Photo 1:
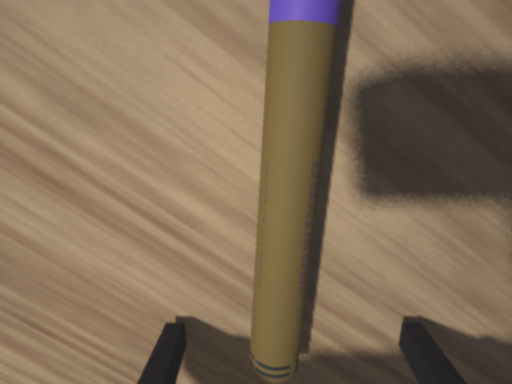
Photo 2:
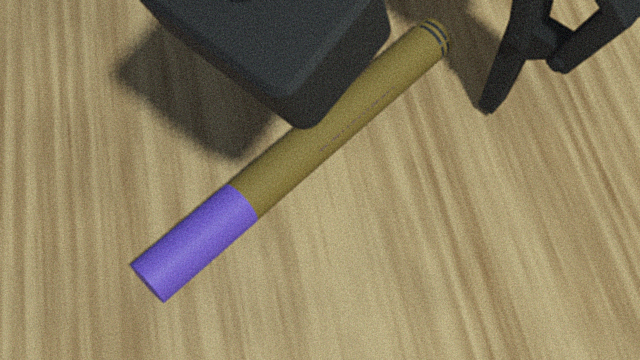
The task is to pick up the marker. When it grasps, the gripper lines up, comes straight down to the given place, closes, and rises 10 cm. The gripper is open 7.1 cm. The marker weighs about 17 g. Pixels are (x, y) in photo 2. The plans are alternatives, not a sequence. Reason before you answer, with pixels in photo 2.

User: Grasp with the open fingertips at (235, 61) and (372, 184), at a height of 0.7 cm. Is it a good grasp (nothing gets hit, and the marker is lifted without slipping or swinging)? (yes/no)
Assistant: Way in: clear.
The fingers overlap it by 0.9 cm from their tips.
Width at the pads: 1.6 cm
Once gripped, the pads press on it head-on.
Weight: about 17 g
Center of mass: (304, 149), 0.8 cm horizontally from the middle of where it's gripped
The pads can hold that.
Answer: yes

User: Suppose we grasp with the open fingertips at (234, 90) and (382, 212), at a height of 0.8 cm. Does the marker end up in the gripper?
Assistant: Way in: clear.
The fingers overlap it by 0.8 cm from their tips.
Width at the pads: 1.5 cm
Once gripped, the pads press on it head-on.
Weight: about 17 g
Center of mass: (304, 149), 0.1 cm horizontally from the middle of where it's gripped
The pads can hold that.
Answer: Yes.

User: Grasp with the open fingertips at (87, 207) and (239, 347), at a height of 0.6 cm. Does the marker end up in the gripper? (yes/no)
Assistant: Way in: clear.
The fingers overlap it by 1.0 cm from their tips.
Width at the pads: 1.6 cm
Once gripped, the pads press on it head-on.
Weight: about 17 g
Center of mass: (304, 149), 6.4 cm horizontally from the middle of where it's gripped
The pads can hold that.
Answer: yes

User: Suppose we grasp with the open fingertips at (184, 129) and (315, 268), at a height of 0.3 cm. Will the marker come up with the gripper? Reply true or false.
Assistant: Way in: clear.
The fingers overlap it by 1.3 cm from their tips.
Width at the pads: 1.5 cm
Once gripped, the pads press on it head-on.
Weight: about 17 g
Center of mass: (304, 149), 2.7 cm horizontally from the middle of where it's gripped
The pads can hold that.
Answer: true

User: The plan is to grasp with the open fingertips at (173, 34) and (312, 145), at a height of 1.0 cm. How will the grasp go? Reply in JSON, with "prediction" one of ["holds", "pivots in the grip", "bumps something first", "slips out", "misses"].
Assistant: Way in: a finger hits the marker at (321, 128).
Answer: {"prediction": "bumps something first"}

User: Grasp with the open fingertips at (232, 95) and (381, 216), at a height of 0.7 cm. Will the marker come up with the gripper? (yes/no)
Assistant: Way in: clear.
The fingers overlap it by 0.9 cm from their tips.
Width at the pads: 1.5 cm
Once gripped, the pads press on it head-on.
Weight: about 17 g
Center of mass: (304, 149), 0.1 cm horizontally from the middle of where it's gripped
The pads can hold that.
Answer: yes
